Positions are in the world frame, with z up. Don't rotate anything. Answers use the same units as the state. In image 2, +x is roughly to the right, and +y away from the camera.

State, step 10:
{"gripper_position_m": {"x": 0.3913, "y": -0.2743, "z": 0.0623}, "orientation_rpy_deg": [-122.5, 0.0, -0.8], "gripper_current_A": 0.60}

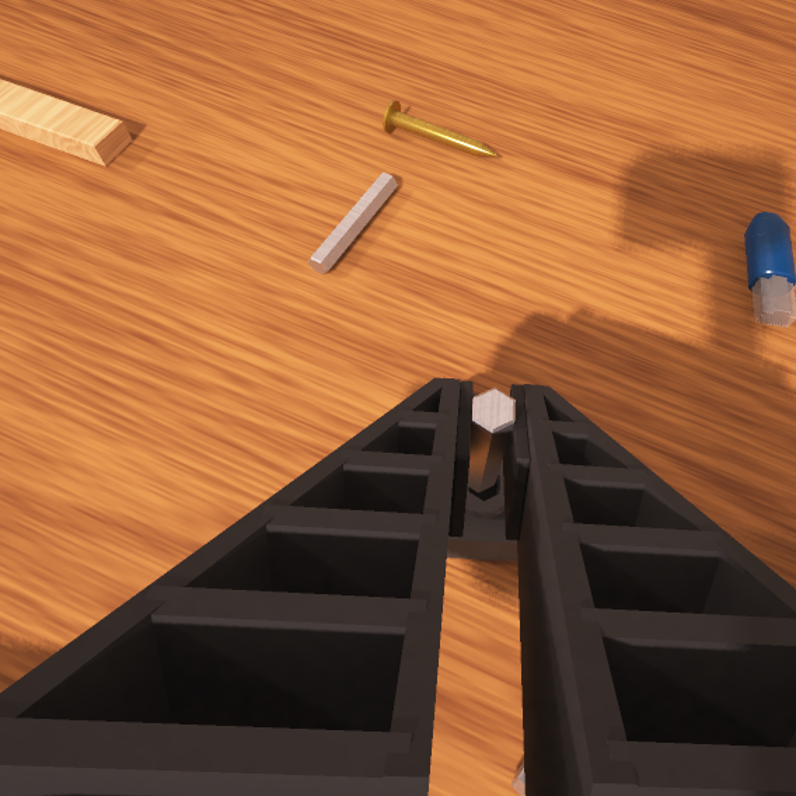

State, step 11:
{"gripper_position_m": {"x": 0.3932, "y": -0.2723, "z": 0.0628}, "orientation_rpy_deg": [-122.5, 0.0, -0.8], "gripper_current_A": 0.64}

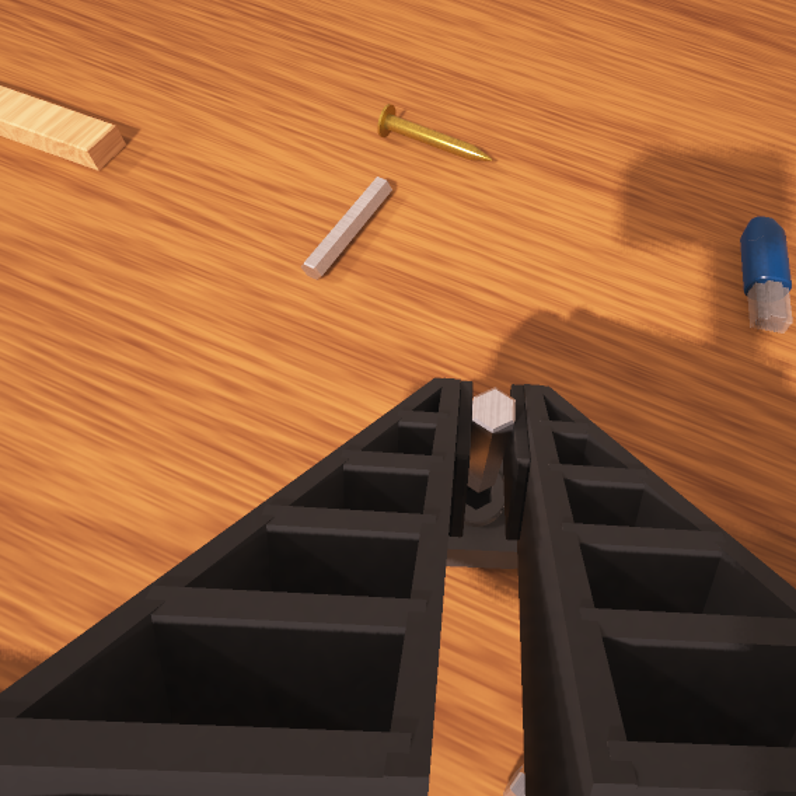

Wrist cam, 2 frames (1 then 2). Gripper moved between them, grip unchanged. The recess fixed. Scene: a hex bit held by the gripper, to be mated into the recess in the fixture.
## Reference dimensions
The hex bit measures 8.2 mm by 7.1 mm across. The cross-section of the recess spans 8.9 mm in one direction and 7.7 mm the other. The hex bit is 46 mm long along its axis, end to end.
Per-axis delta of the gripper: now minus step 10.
{"x": 0.0019, "y": 0.0020, "z": 0.0005}
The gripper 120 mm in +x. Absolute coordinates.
{"x": 0.5132, "y": -0.2723, "z": 0.0628}
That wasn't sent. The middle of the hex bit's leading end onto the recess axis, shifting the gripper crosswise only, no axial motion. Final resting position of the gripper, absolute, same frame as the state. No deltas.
{"x": 0.3932, "y": -0.2725, "z": 0.0628}
